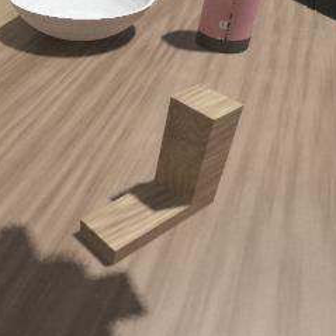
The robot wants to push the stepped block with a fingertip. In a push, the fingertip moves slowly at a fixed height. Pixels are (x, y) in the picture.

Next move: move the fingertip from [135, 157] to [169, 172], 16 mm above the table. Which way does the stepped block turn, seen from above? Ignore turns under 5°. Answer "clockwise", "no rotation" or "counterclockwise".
clockwise
